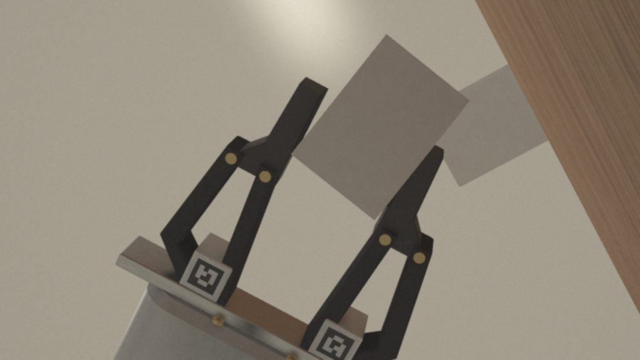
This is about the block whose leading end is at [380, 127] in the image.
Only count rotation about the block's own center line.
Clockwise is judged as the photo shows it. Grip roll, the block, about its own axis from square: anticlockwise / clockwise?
clockwise
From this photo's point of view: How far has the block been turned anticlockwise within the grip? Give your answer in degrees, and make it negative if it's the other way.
-11
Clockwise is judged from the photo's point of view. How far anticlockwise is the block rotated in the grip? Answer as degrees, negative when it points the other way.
-11
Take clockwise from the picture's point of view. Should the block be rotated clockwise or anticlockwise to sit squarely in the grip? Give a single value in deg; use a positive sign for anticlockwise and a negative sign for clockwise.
+11
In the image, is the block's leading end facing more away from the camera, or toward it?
toward
